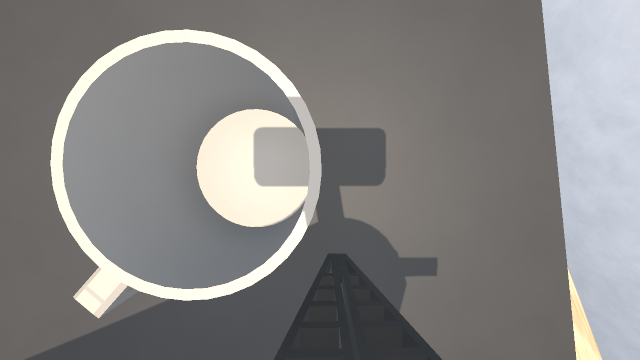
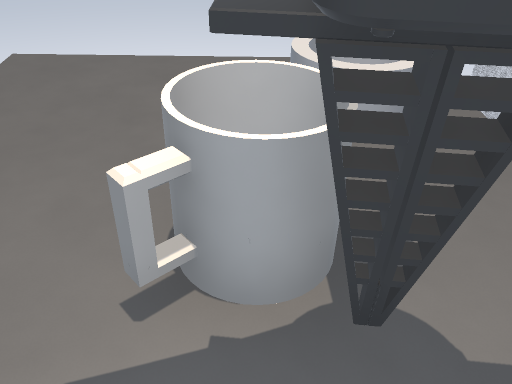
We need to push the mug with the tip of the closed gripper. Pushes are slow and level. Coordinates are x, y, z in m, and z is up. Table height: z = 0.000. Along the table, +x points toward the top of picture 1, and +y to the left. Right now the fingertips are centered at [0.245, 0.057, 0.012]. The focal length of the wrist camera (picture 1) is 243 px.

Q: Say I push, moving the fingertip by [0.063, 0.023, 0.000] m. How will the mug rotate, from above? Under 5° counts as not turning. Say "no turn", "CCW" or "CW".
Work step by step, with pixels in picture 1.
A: The push goes from [336, 257] to [297, 149].
In picture 1, it goes mostly up.
The center of mass is at [231, 177]. Projected to the push's height, it's at [245, 176].
The push's line passes right of the center of mass.
Pushing up, right of the center of mass, turns it counterclockwise.
Answer: CCW

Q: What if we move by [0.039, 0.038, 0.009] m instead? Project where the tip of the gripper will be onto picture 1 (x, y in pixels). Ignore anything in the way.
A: [268, 194]

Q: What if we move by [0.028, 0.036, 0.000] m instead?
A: [275, 211]
